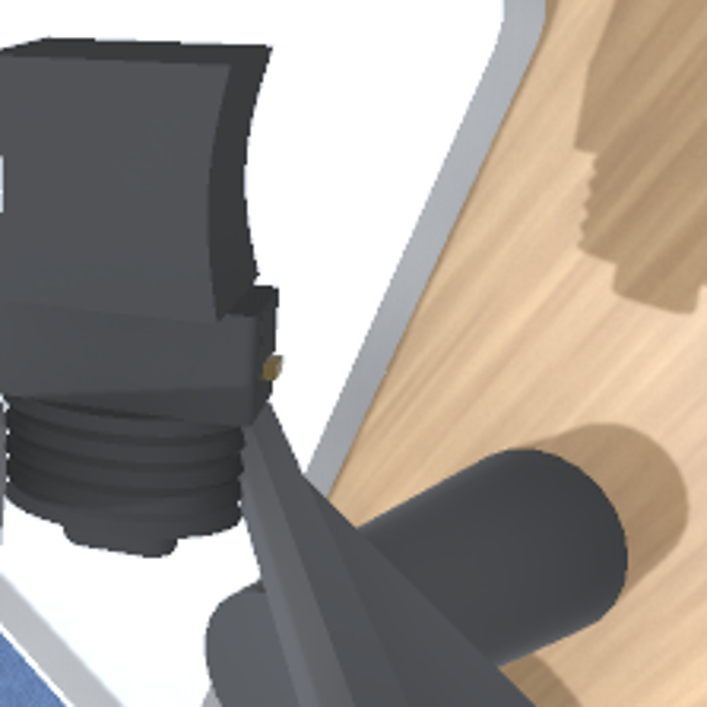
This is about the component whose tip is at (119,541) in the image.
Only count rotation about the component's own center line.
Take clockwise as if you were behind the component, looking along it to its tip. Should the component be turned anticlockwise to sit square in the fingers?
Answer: Yes
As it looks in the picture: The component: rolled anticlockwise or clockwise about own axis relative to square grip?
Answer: Clockwise
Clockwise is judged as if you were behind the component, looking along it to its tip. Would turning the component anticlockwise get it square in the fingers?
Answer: Yes
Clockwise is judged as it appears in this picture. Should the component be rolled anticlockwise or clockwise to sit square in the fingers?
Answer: Anticlockwise
